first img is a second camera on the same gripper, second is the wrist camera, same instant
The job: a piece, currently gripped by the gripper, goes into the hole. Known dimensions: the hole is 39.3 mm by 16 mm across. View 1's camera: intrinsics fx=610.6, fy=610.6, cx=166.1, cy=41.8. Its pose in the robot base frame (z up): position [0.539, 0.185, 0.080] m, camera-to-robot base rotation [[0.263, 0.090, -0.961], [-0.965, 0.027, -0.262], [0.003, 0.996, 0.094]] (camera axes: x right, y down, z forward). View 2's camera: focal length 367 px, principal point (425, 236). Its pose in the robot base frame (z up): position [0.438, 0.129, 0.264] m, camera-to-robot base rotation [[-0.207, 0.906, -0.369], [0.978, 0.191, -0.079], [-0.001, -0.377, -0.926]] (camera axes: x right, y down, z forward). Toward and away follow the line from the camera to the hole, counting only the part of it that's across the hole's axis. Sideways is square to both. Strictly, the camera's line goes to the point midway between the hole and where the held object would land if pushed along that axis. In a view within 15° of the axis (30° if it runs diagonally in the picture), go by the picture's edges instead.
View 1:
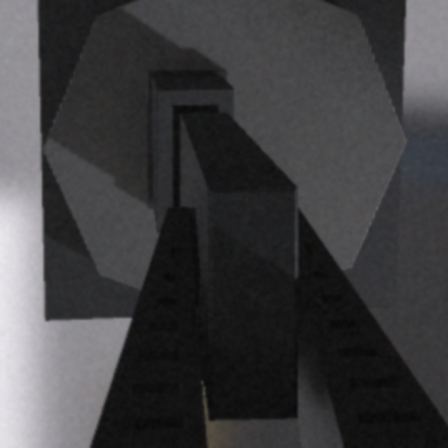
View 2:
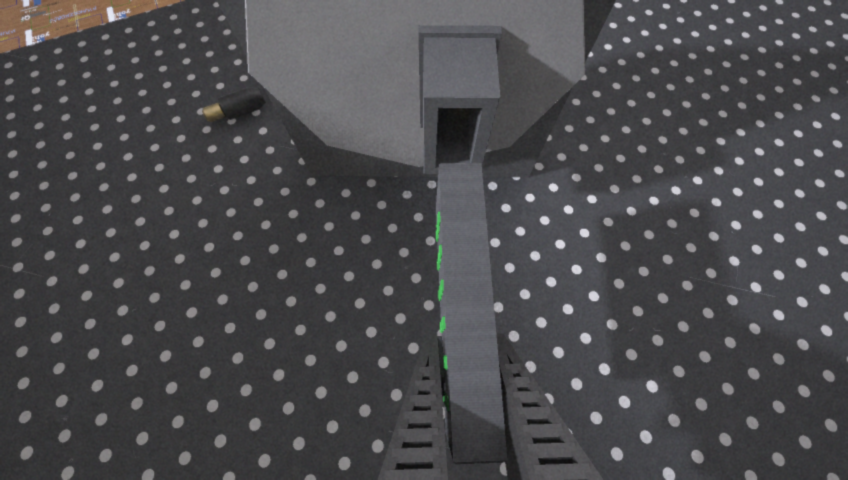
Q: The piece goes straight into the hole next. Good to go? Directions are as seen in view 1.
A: Not yet. Tilt the piece's rear end 4.9 degrees away from the viewer, pivoting on its tip. Shift the piece 1.1 mm to the left and 1.7 mm away from the viewer. Then guide it straight in.
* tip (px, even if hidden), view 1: (204, 173)
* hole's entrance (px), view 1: (195, 161)
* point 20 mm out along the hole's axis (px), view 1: (203, 180)
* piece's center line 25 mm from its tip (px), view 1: (212, 195)
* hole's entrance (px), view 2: (456, 141)
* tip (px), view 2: (455, 186)
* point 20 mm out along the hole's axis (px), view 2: (457, 184)
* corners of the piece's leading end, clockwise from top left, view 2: (440, 163), (479, 162), (467, 203), (437, 204)
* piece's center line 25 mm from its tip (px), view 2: (459, 247)
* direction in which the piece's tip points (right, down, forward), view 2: [-0.03, -0.95, 0.31]
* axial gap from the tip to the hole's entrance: 19.7 mm
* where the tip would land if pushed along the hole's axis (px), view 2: (454, 144)
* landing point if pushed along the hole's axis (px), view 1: (196, 155)
